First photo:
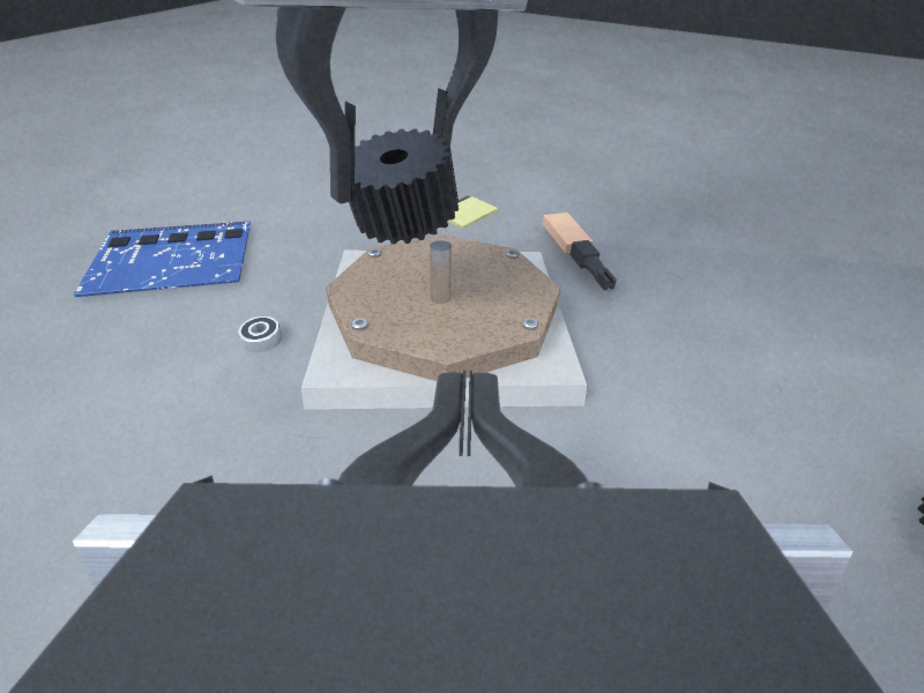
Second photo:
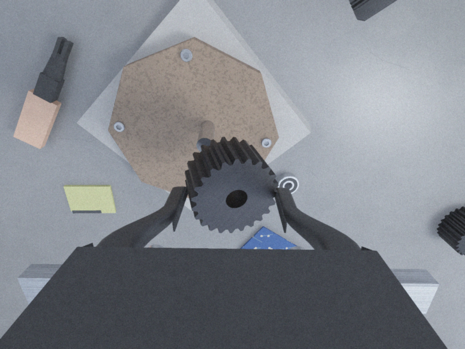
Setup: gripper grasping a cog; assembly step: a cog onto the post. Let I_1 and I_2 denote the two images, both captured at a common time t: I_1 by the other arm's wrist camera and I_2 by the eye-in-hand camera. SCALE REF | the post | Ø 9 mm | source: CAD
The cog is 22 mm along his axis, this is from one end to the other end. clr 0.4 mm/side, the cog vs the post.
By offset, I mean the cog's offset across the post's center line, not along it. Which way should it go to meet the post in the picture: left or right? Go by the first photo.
Right
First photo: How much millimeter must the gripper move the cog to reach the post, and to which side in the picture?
12.5 mm to the right
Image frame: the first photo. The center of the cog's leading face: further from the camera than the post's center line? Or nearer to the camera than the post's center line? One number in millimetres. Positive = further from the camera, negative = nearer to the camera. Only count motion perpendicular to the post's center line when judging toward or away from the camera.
-2.1
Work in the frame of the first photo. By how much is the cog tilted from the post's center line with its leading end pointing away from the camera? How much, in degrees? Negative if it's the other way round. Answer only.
+11
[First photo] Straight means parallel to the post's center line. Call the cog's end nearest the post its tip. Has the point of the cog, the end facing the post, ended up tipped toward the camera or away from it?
Away from it
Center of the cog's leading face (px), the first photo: (407, 211)
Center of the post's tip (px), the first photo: (440, 245)
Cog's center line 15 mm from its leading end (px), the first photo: (398, 174)
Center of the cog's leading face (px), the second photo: (224, 173)
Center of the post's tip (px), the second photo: (204, 145)
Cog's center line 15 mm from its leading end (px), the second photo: (232, 190)
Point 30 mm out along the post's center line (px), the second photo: (200, 176)
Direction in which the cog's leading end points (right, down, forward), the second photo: [-0.27, -0.52, 0.81]
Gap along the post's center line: 15.3 mm
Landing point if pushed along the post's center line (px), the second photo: (224, 158)
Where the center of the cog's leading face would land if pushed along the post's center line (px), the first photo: (409, 248)
